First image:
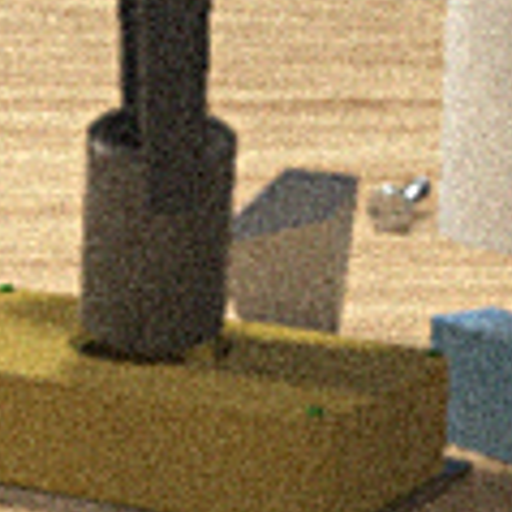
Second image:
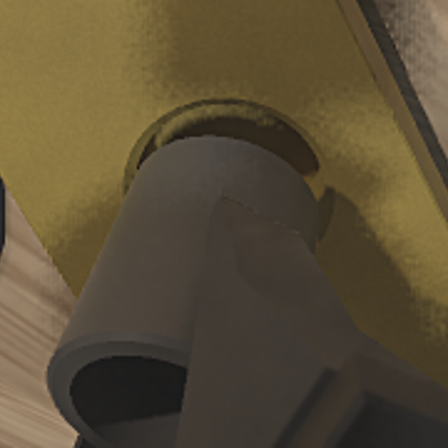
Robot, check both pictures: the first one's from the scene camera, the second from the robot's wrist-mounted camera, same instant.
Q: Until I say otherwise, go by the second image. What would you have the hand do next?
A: Swing the grasped tube's back end 4° right and 13° toward the camera, pivoting on its leading end. Then slide it straight in.
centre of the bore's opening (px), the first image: (151, 344)
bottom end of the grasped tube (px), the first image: (152, 317)
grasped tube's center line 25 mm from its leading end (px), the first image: (157, 221)
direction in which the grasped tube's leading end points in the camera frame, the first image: [-0.08, 0.88, 0.46]
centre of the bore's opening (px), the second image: (228, 195)
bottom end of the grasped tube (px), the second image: (224, 212)
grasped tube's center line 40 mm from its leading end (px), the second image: (169, 376)
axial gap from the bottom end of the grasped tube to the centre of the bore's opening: 6.8 mm
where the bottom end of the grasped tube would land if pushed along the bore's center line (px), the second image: (228, 195)
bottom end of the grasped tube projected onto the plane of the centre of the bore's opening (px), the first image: (151, 344)
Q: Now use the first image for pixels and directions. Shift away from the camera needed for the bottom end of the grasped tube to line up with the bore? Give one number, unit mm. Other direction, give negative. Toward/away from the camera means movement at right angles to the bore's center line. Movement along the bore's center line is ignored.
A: 0.0
